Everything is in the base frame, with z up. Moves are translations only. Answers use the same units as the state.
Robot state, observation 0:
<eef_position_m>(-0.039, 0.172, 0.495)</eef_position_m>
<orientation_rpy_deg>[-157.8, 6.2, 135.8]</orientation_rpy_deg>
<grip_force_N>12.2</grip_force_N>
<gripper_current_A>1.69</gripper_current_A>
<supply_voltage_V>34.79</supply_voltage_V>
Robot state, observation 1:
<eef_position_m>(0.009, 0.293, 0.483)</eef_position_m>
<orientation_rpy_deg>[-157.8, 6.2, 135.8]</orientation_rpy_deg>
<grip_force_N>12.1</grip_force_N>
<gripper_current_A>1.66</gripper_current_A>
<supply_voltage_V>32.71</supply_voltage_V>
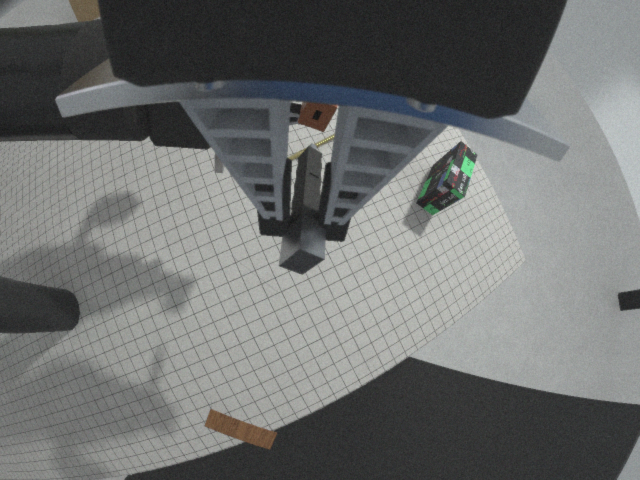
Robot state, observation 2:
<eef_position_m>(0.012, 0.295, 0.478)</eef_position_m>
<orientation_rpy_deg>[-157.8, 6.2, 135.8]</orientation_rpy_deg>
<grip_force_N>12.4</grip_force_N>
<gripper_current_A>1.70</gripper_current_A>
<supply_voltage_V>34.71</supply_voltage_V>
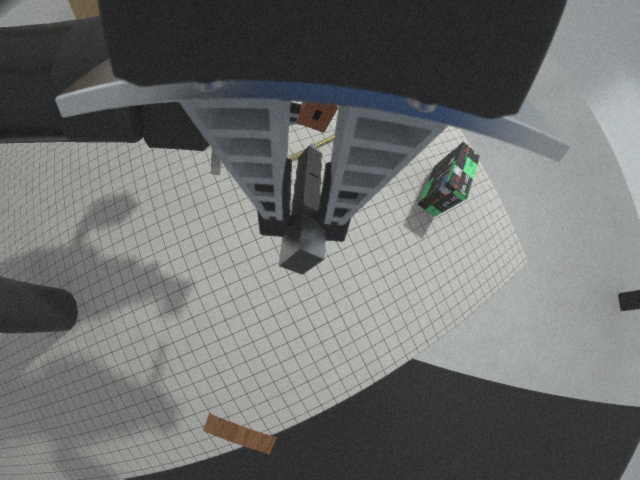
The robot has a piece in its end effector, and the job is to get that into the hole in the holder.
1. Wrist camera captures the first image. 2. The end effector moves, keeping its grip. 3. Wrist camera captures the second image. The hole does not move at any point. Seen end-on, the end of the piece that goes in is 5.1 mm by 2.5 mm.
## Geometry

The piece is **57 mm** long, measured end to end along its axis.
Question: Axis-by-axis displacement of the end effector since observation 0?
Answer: (0.051, 0.123, -0.017)
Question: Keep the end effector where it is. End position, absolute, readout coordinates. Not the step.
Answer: (0.012, 0.295, 0.478)
